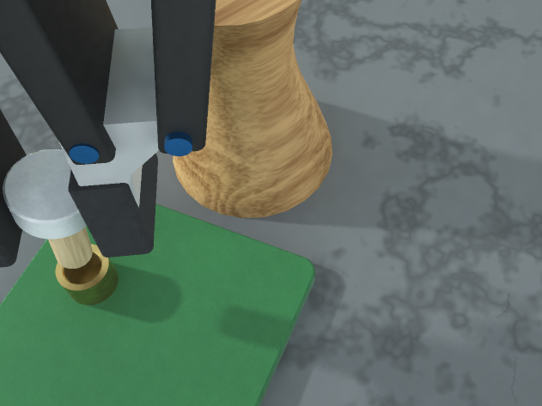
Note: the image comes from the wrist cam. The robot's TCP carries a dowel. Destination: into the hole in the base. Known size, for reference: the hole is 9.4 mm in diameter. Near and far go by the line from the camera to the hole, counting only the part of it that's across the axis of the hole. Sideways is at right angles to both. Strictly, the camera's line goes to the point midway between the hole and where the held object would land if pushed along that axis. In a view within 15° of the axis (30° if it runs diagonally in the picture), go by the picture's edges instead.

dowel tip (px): [74, 252]
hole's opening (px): [82, 266]
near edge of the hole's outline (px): [91, 279]
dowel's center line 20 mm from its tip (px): [61, 216]
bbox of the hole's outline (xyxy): [63, 250, 100, 283]
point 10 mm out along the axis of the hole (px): [69, 249]
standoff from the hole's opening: 10.0 mm
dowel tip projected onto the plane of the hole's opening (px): [86, 270]
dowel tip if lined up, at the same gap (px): [69, 249]

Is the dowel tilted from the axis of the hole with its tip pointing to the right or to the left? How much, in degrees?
left, 6°

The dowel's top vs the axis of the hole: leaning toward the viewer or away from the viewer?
toward

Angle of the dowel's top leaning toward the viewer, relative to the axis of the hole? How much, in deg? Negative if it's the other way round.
8

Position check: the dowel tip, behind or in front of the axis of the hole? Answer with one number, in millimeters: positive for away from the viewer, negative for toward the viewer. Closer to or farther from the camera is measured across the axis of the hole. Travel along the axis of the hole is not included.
-1.5

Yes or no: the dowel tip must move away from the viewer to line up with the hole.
yes
